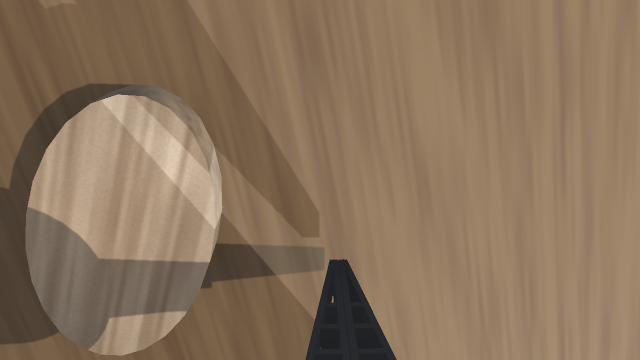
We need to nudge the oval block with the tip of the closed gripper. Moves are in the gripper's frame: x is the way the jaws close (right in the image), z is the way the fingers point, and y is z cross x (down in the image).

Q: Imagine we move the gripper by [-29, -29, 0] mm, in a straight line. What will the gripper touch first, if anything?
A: Nothing

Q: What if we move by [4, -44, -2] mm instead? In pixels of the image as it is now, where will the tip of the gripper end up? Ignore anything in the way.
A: [352, 150]
